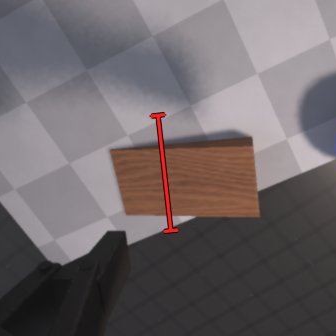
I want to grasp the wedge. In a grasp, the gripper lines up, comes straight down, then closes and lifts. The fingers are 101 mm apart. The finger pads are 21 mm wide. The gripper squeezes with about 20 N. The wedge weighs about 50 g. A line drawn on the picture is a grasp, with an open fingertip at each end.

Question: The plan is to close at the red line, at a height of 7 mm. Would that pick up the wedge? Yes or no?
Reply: Yes
